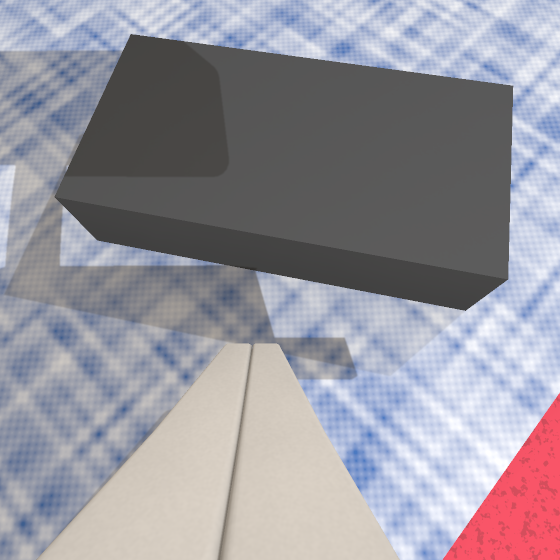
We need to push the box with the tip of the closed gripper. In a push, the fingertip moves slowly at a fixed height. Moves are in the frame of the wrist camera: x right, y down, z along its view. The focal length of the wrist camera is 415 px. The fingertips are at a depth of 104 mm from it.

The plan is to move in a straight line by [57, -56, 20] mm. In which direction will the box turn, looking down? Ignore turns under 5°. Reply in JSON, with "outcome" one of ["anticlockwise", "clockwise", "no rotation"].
{"outcome": "anticlockwise"}

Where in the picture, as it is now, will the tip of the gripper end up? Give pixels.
[449, 154]

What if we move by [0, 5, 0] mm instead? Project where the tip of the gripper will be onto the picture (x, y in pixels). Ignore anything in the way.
[253, 373]

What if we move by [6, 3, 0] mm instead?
[277, 368]
